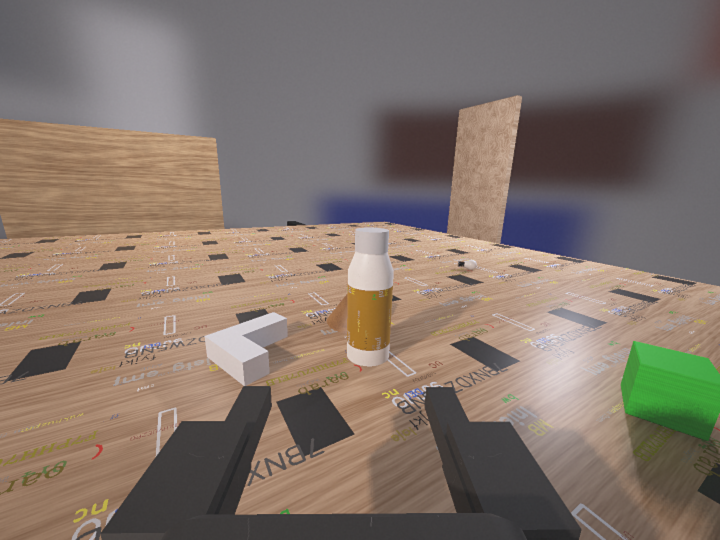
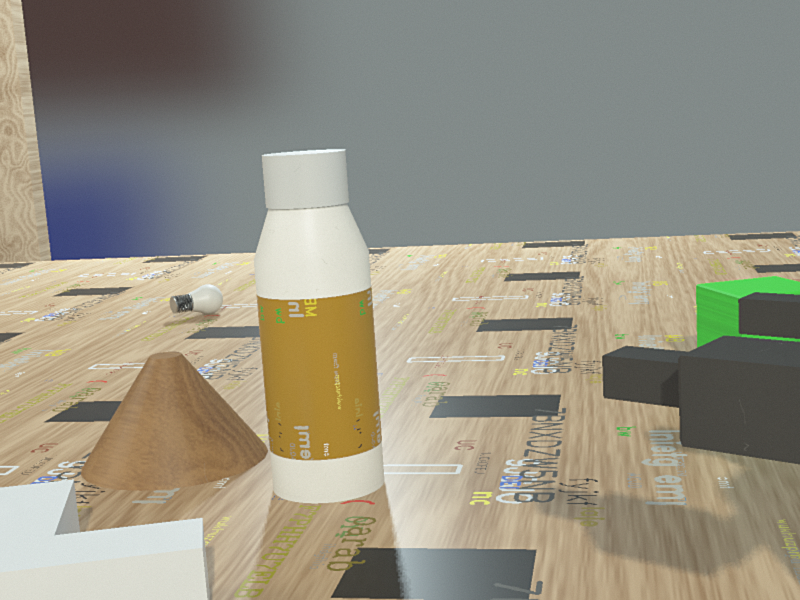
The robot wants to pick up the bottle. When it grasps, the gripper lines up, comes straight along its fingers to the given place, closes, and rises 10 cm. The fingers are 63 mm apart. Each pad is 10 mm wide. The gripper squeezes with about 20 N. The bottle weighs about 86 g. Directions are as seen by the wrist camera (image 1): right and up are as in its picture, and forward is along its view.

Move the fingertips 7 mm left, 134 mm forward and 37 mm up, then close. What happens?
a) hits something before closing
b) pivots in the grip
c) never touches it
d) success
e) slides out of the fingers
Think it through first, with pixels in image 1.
Open fingertips: (309, 286) and (383, 287)
Their height above the table: 67 mm
Way in: a finger hits the bottle at (385, 286).
Answer: a

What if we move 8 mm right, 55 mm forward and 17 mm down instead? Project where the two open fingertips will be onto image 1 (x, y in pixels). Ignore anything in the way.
(311, 385) and (418, 386)

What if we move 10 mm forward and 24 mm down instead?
(277, 441) and (420, 441)

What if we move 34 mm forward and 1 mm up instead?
(290, 365) and (411, 366)

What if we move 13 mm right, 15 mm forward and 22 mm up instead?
(309, 334) and (446, 335)
